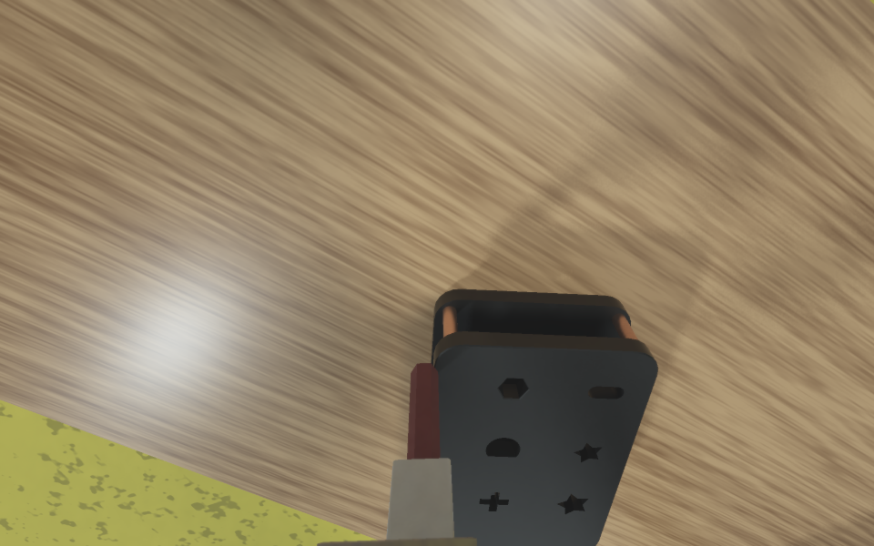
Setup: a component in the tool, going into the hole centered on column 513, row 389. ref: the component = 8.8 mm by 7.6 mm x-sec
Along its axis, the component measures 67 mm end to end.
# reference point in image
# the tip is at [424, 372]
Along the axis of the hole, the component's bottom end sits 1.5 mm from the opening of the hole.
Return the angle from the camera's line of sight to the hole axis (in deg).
43°
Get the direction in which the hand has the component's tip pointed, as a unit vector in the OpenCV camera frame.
[-0.01, -0.49, 0.87]
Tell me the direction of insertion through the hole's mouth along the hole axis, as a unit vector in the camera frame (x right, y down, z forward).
[0.00, -0.49, 0.87]
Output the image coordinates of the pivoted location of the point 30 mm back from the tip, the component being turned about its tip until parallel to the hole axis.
[422, 445]
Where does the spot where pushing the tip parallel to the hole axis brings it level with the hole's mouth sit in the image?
[424, 368]
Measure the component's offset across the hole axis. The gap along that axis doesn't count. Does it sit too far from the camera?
No.
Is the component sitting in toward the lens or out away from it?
in
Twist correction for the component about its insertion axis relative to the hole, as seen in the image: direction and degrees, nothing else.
clockwise 5°
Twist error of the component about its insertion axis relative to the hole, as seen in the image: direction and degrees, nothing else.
counterclockwise 5°
